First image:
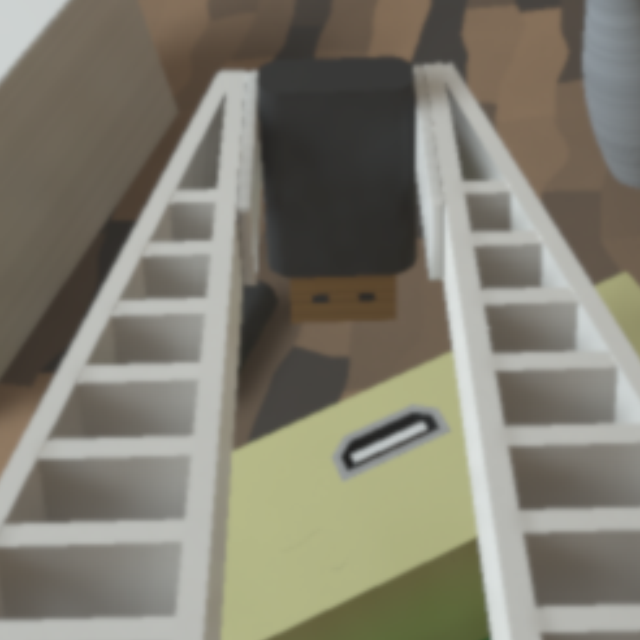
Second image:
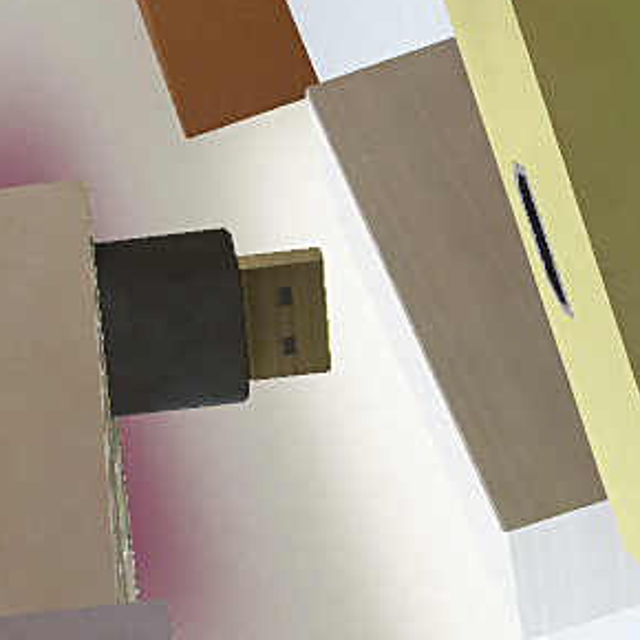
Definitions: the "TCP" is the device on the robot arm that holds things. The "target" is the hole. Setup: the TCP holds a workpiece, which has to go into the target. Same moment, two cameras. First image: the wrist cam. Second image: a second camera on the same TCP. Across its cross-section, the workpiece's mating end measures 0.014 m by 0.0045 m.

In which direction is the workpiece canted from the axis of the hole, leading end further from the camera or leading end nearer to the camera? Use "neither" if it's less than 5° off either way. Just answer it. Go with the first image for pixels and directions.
neither
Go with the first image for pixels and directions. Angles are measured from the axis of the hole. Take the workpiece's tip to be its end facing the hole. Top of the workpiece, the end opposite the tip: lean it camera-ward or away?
Camera-ward
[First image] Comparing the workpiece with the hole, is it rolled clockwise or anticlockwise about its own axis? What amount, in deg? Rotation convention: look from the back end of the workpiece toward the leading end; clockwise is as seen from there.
clockwise, 19°
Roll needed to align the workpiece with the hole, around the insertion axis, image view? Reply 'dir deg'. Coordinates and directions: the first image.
ccw 19
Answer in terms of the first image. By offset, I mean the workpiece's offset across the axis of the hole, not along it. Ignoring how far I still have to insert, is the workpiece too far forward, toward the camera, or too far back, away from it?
It's too far back.
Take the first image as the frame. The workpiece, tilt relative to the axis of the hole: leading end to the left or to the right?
left
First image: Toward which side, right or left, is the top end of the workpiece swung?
right
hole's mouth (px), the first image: [387, 438]
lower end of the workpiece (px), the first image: [344, 311]
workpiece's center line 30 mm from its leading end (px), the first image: [337, 125]
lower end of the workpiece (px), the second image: [324, 305]
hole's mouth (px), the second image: [540, 237]
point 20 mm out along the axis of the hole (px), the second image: [355, 299]
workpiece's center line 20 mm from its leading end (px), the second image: [137, 327]
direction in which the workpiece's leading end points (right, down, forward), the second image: [0.99, -0.12, -0.06]
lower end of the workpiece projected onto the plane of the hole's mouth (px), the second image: [534, 234]
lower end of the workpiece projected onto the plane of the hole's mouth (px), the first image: [379, 426]
